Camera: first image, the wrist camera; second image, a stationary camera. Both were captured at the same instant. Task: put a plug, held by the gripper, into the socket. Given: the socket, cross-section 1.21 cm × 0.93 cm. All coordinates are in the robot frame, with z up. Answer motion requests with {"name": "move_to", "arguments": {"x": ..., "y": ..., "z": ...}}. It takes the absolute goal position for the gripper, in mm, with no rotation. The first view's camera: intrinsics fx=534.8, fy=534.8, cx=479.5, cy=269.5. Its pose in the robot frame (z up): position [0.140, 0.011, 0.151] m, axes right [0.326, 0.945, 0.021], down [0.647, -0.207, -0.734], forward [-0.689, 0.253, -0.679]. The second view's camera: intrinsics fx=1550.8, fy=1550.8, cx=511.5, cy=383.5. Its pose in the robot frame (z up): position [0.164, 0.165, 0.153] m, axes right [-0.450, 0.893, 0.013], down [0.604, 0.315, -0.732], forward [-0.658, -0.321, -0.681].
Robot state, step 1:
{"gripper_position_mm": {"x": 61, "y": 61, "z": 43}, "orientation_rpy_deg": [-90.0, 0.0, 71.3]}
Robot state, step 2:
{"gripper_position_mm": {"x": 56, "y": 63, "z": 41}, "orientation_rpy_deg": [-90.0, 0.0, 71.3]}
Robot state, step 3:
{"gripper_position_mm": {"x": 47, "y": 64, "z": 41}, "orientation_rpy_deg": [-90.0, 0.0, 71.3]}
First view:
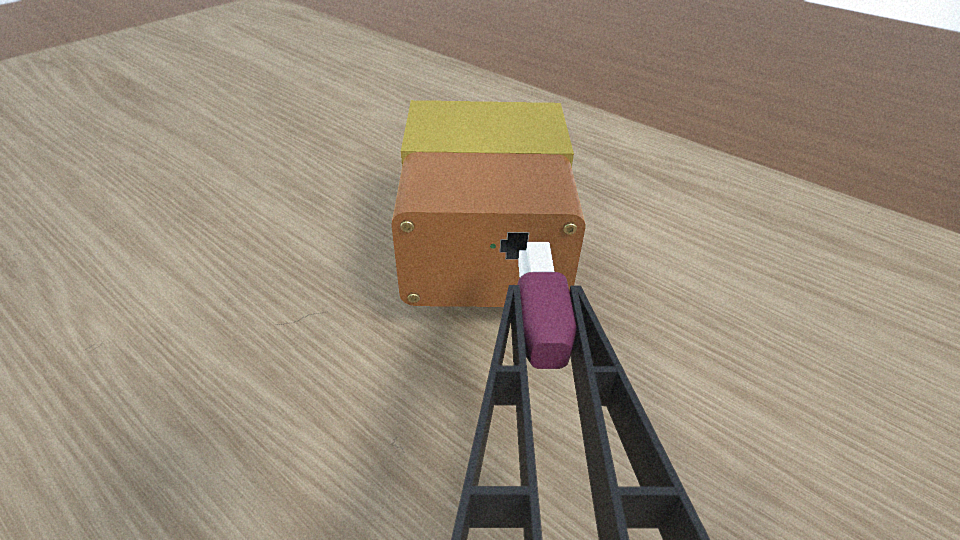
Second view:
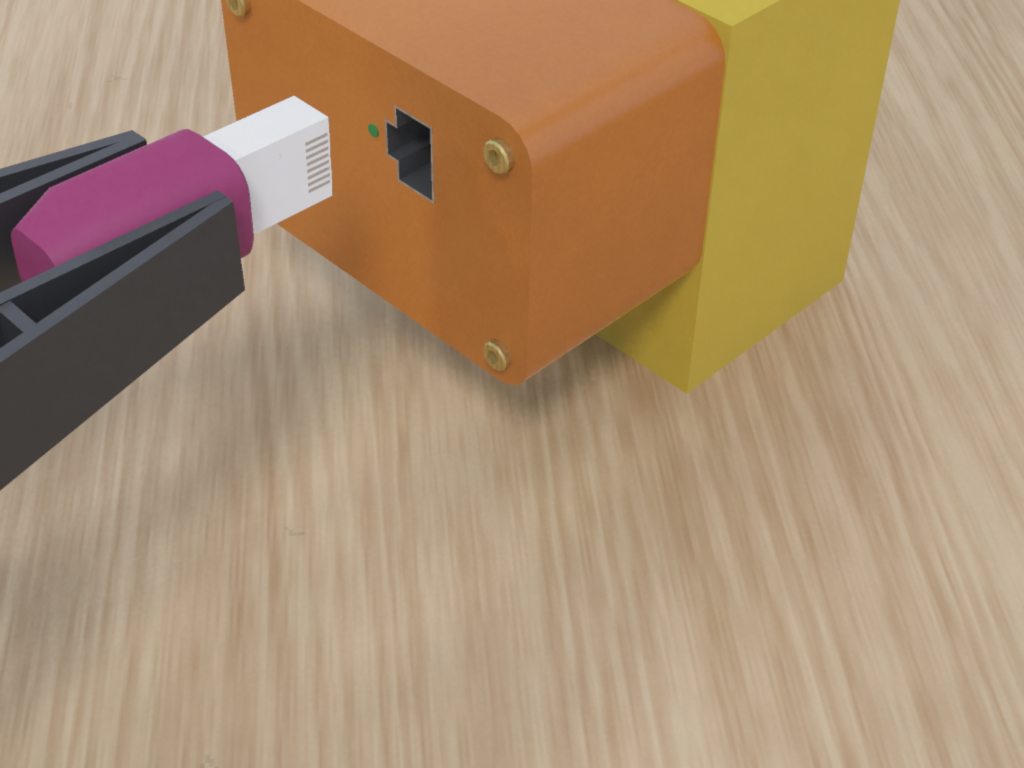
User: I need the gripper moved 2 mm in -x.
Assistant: {"name": "move_to", "arguments": {"x": 45, "y": 64, "z": 41}}
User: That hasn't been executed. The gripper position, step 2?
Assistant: {"x": 56, "y": 63, "z": 41}
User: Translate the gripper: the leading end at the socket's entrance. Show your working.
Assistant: Now at {"x": 47, "y": 64, "z": 41}
Move by {"x": -20, "y": 3, "z": -13}
x: 47 - 20 = 27
y: 64 + 3 = 67
z: 41 - 13 = 28
Answer: {"name": "move_to", "arguments": {"x": 27, "y": 67, "z": 28}}
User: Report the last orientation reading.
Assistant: [-90.0, 0.0, 71.3]
